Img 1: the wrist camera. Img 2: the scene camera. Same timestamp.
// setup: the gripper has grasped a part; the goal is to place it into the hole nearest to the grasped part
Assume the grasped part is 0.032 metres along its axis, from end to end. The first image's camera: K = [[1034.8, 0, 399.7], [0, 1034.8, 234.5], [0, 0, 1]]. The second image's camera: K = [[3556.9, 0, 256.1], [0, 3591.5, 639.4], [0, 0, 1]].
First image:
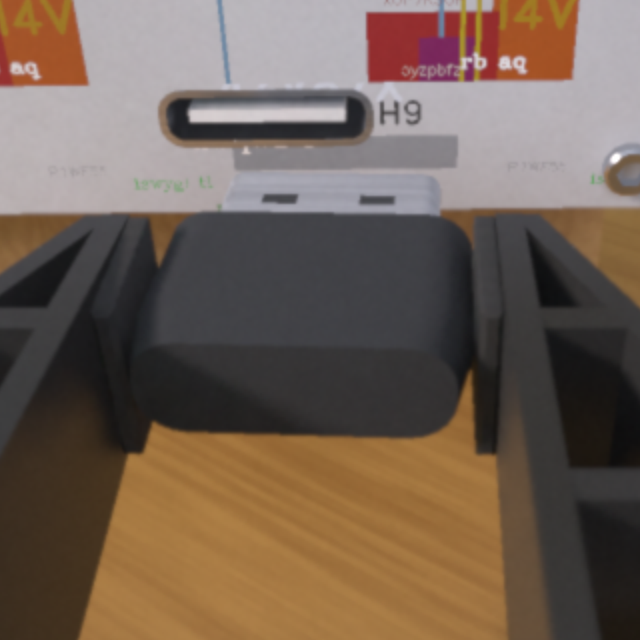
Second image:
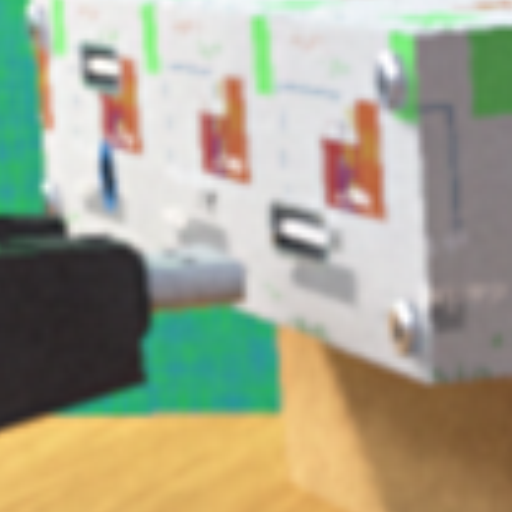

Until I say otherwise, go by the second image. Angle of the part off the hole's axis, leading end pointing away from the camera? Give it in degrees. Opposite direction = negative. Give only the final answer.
-3
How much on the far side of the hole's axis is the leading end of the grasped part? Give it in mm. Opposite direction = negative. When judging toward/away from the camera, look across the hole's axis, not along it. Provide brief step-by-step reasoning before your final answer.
The second image: leading end at (226,273), hole at (298,233)
The first image: leading end at (335,192), hole at (266,118)
Let g be the gap along the axis, d the offset away from the second image's camera, and s the offset downward in the second image
s ≈ 3.9 mm
In the second image it looks 9.1 mm out along the axis: 0.96 g + 0.29 d = 9.1
In the first image it looks 8.8 mm across the axis (right is positive): -0.92 d + 0.39 s = 8.8
Solving: g = 11.9 mm, d = -7.9 mm
Answer: -7.9
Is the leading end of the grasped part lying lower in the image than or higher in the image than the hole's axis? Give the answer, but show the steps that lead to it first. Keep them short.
Leading end at (226,273), hole at (298,233)
Gap along the axis ≈ 11.9 mm
Pushed straight in, it lands at (320,263)
Its miss has a component of 32.3 px down in the image
Scale that way ≈ 8.33 px/mm
Offset = 32.3 / 8.33 = 3.9 mm
Answer: Lower
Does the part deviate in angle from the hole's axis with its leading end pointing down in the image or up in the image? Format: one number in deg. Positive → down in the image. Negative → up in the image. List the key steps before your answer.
Leading end at (226,273)
10 mm back along its center line: (144,281)
If it were straight, that would be at (146,282)
The difference has a component of 1.0 px up in the image
At about 8.51 px/mm, that's 1.0 / 8.51 = 0.1 mm
Its back end leans asin(0.1 / 10) = 1° that way, so its leading end points down in the image
Answer: +1
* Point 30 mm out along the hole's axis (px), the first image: (232,269)
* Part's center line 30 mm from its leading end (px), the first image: (296,378)
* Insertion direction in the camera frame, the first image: [-0.01, -0.54, 0.84]
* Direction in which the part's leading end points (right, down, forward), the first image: [0.05, -0.54, 0.84]
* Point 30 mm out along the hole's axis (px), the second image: (61,258)
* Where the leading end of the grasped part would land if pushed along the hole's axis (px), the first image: (340,140)
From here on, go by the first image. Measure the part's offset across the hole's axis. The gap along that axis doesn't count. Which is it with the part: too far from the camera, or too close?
Too far from the camera, 1.2 mm.
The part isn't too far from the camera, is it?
Yes, it is.
